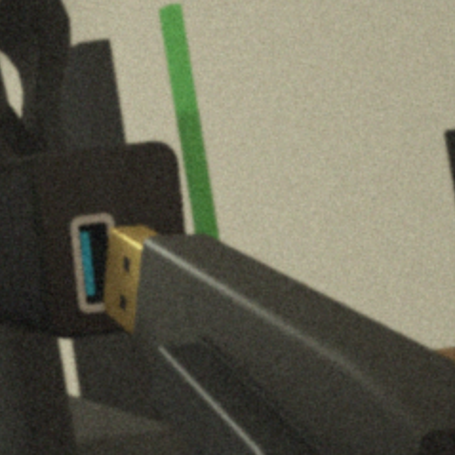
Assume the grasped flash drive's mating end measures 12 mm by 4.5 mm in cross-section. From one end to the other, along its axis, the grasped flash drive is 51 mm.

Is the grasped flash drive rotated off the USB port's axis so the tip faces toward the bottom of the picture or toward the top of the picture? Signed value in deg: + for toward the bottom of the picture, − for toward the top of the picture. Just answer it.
-17
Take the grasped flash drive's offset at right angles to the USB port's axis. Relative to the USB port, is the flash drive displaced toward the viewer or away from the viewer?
Toward the viewer
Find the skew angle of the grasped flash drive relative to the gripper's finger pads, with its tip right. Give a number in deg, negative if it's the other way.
0
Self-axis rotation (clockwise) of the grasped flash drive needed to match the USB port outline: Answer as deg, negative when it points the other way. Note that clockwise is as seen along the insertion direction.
-2
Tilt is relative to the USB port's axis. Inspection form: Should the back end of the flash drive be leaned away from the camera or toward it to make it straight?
The back end should be leaned 12° away from the camera.
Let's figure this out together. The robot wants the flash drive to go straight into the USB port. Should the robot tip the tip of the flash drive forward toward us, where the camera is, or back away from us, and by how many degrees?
Forward toward us, 12 degrees.
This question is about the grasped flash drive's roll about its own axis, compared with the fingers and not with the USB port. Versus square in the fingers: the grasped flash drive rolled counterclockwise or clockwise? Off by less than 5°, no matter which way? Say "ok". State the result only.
ok
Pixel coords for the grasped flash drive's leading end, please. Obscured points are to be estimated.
(122,268)
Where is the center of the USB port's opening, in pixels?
(96,263)
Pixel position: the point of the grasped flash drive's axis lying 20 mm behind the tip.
(205,327)
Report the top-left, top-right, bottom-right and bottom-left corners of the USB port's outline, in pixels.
(77,224), (106,220), (115,301), (86,305)
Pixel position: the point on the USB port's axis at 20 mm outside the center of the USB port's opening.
(204,269)
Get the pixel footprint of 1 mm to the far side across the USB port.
6.0
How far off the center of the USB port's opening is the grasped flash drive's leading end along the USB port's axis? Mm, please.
10.7 mm
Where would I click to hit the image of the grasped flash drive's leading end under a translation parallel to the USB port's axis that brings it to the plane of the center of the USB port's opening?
(72,264)
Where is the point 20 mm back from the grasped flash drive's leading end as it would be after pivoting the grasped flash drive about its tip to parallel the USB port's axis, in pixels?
(252,276)
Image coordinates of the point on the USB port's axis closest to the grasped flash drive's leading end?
(149,266)
